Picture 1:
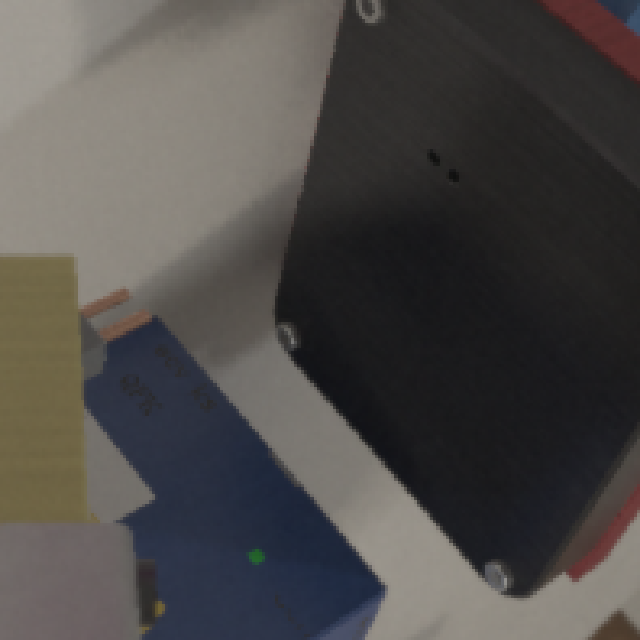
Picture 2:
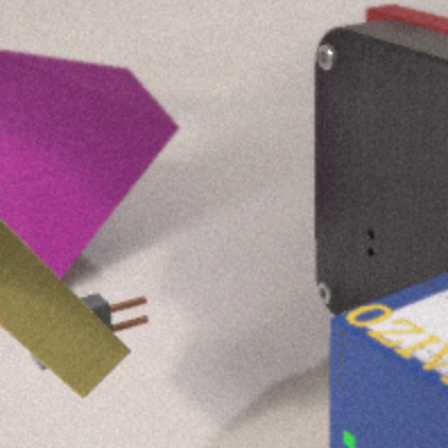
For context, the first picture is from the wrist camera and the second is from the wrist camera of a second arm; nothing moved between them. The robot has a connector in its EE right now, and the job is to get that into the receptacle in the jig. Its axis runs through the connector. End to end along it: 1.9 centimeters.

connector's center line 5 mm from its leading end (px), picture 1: (96, 323)
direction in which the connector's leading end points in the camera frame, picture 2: [0.83, -0.25, 0.50]
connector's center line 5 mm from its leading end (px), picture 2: (116, 317)
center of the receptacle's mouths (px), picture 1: (442, 167)
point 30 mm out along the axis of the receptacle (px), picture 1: (247, 262)
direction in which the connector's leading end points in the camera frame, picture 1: [0.85, -0.42, 0.32]
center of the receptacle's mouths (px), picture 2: (370, 243)
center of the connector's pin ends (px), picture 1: (136, 304)
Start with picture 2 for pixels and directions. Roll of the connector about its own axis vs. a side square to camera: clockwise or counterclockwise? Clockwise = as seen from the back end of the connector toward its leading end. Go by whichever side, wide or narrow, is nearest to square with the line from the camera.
clockwise
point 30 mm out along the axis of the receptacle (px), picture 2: (228, 286)
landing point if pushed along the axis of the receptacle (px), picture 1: (443, 157)
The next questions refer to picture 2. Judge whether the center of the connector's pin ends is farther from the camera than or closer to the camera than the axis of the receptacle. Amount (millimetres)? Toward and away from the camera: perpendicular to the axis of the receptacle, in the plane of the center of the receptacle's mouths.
farther, 1.4 mm
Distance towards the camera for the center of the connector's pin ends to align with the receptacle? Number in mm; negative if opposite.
1.4
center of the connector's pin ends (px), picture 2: (146, 309)
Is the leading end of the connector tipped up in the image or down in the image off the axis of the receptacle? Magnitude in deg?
down, 1°
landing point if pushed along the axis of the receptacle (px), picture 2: (365, 242)
